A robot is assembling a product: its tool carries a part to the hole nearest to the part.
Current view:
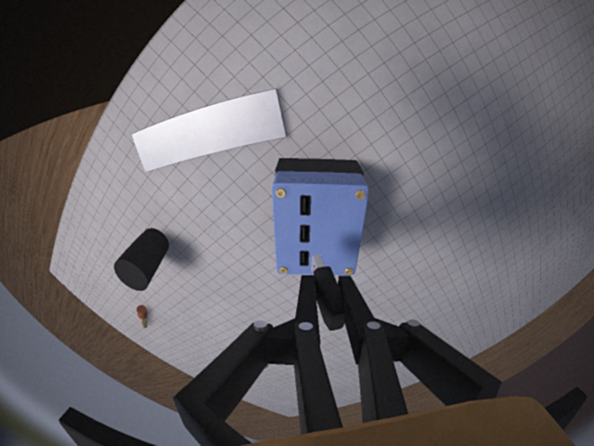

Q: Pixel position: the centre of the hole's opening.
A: [304, 233]
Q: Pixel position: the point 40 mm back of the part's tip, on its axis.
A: [337, 321]
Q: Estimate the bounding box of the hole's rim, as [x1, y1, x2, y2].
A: [300, 225, 309, 241]
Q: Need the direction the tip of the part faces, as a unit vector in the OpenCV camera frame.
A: [-0.21, -0.60, 0.77]
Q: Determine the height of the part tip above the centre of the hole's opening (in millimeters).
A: 28.4 mm
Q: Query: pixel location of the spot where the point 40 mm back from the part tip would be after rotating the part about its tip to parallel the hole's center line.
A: [316, 318]
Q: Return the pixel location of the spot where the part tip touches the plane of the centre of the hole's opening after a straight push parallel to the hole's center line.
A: [314, 233]
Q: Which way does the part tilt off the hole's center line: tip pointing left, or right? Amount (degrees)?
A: Left, 14 degrees
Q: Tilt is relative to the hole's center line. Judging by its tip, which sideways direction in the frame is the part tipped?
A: Left
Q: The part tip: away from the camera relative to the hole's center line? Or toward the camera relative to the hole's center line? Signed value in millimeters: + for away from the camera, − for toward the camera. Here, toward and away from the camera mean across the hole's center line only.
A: -0.3
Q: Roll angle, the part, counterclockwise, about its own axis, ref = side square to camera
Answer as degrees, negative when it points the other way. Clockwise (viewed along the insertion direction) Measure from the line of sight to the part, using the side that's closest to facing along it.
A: -18
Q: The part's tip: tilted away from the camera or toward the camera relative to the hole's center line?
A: Toward
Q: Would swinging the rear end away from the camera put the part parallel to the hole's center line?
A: No
